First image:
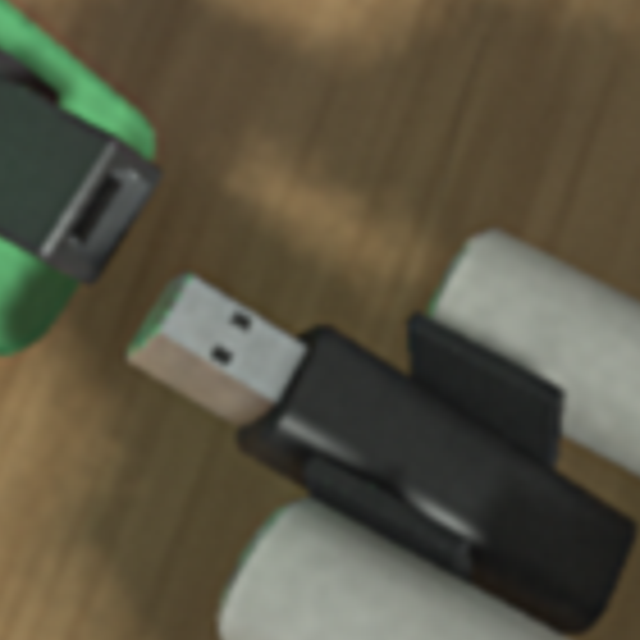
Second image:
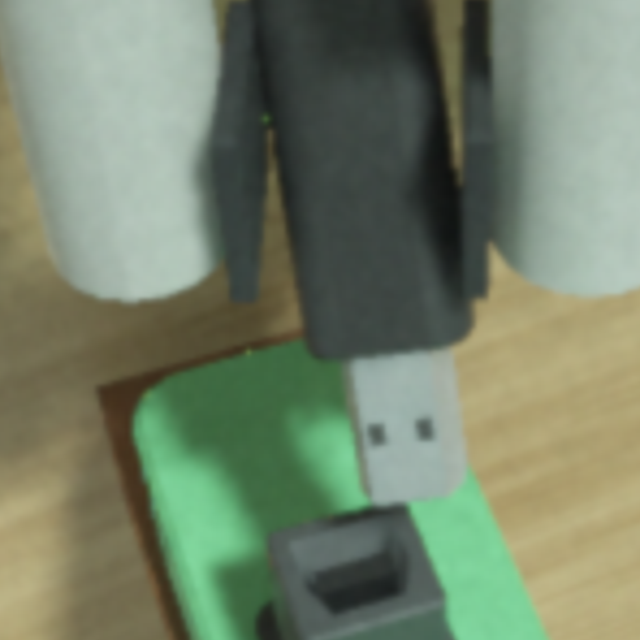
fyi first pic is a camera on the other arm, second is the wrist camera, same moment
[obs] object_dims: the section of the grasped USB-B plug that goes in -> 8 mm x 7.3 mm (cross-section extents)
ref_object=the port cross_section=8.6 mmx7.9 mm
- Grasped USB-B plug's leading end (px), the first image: (159, 310)
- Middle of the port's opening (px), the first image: (107, 215)
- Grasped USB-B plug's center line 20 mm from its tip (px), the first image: (352, 429)
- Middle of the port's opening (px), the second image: (354, 565)
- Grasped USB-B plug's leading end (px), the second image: (413, 485)
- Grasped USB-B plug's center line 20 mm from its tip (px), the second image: (377, 231)
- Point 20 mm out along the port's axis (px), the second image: (342, 407)
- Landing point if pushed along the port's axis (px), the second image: (415, 550)
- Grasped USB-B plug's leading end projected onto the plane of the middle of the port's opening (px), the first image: (74, 264)
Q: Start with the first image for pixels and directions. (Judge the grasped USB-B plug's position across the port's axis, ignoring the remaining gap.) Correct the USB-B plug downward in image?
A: No
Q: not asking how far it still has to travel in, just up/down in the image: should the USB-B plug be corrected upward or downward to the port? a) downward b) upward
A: b
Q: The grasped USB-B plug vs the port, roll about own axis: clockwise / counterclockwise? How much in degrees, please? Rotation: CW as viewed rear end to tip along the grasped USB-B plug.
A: 19° clockwise
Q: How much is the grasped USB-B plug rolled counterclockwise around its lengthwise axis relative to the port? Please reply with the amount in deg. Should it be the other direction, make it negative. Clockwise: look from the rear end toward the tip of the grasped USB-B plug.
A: -19
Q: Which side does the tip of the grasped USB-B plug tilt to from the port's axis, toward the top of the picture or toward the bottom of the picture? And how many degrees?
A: 4° up
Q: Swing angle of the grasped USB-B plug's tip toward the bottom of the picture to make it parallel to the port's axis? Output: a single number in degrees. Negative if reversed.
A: 4
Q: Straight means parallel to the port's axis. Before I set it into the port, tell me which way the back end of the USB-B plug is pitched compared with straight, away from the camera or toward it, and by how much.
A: Away from the camera by 32°
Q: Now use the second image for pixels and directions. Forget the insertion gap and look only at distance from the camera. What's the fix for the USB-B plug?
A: Move it toward the camera.
